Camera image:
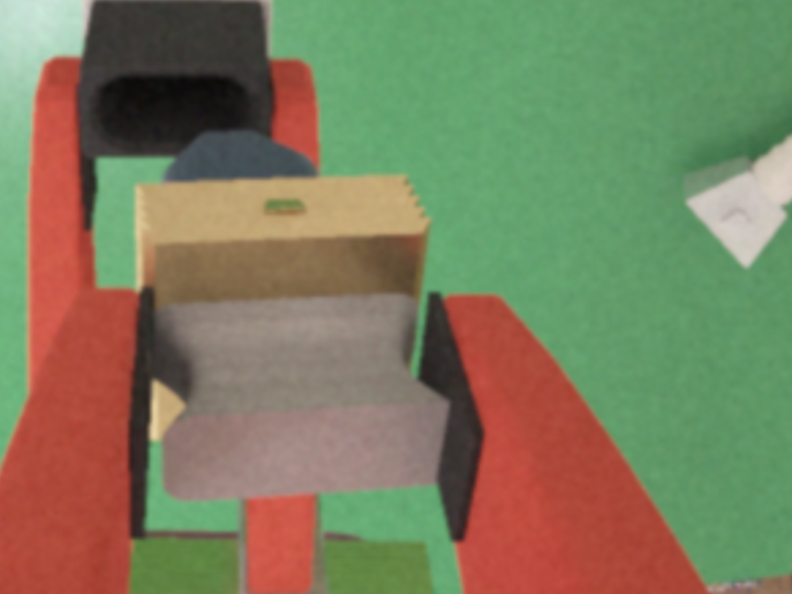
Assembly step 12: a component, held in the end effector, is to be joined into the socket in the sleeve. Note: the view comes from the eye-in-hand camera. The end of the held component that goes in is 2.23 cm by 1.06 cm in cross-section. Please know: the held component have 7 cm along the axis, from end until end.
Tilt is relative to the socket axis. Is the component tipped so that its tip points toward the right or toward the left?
Its tip points toward the left.
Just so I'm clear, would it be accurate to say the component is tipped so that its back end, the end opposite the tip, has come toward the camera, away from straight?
Yes
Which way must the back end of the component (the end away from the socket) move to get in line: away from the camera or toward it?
Away from the camera
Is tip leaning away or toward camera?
away
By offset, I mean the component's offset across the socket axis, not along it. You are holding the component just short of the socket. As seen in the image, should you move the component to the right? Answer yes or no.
No
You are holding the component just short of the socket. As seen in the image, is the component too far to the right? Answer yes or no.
Yes
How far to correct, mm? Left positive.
8.2 mm
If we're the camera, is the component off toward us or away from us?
away from us
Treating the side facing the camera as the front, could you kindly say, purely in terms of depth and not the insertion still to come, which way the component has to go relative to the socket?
Toward the front
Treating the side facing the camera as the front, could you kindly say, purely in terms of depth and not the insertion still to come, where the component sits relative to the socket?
Behind it
